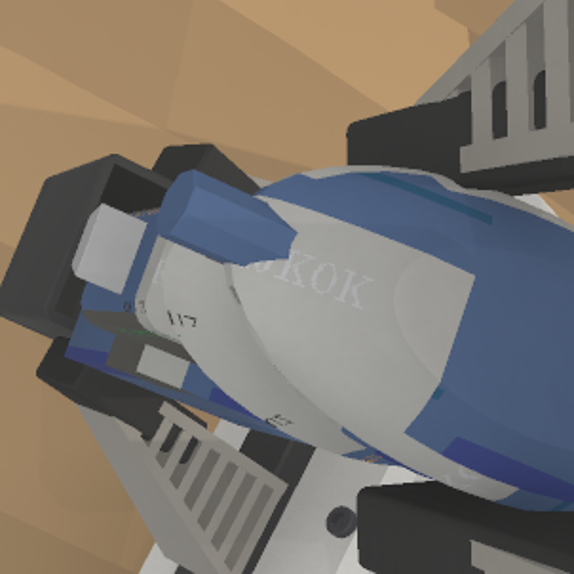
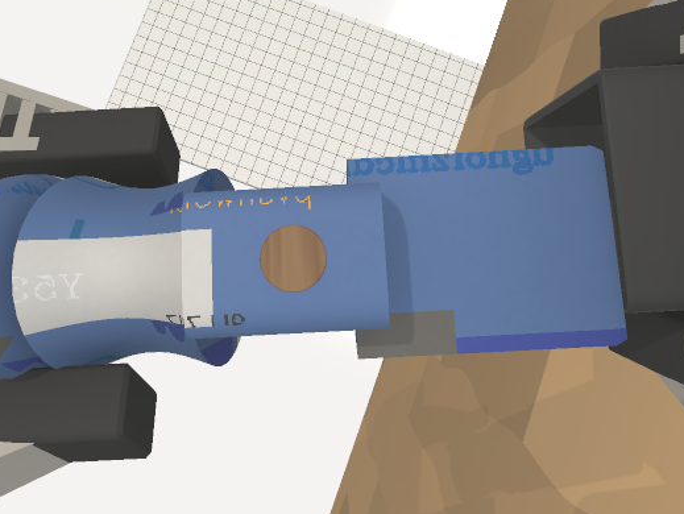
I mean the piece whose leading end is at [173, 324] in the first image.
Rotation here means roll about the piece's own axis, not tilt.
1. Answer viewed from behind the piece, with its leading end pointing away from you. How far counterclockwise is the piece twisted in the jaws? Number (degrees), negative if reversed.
-23
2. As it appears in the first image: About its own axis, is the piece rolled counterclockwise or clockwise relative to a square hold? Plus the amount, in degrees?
23° clockwise
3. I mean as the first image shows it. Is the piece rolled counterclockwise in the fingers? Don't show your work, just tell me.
no
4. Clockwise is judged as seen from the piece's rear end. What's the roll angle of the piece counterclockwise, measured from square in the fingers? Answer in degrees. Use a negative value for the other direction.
-23
